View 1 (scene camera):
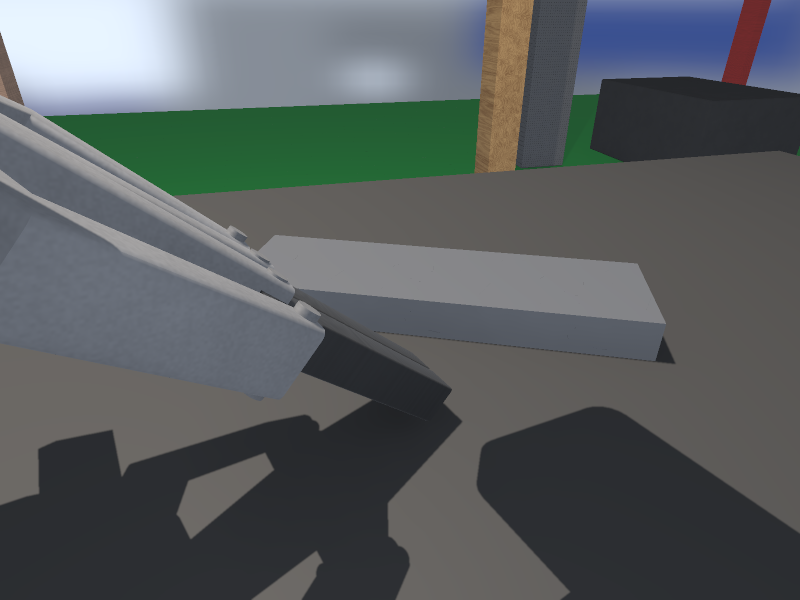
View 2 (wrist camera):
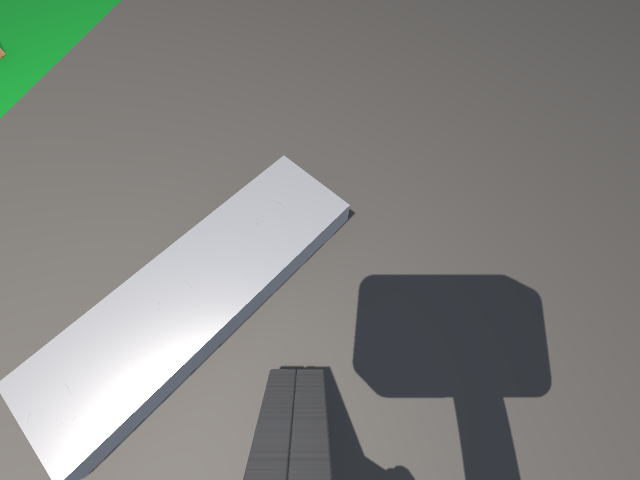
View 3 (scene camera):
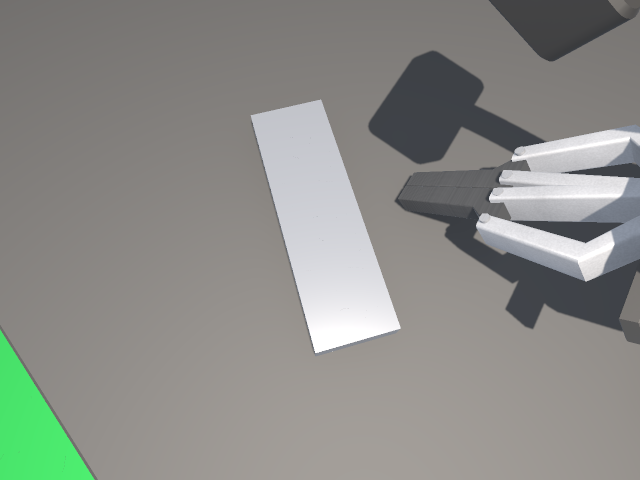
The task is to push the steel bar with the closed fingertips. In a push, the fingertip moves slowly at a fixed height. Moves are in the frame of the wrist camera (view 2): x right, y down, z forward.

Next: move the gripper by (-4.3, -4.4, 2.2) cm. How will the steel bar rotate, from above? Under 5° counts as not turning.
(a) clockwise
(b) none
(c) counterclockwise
c
